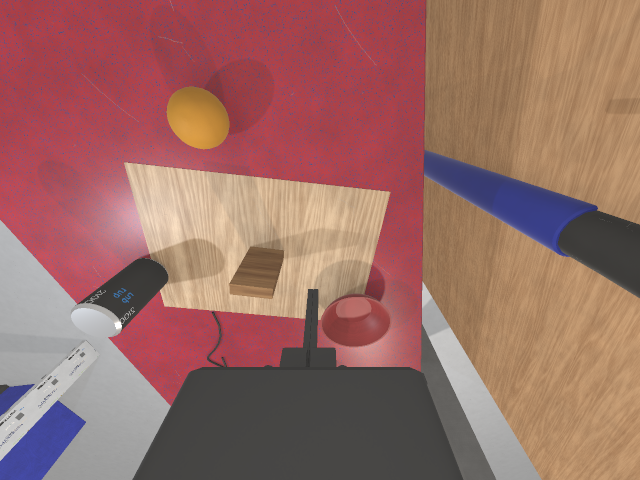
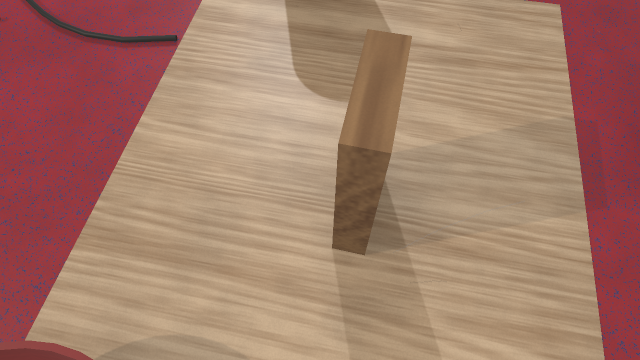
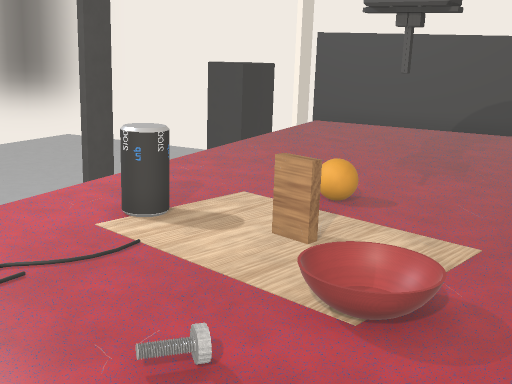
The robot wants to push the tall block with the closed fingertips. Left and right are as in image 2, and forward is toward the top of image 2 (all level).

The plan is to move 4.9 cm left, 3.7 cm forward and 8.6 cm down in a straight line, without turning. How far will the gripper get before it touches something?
All the way
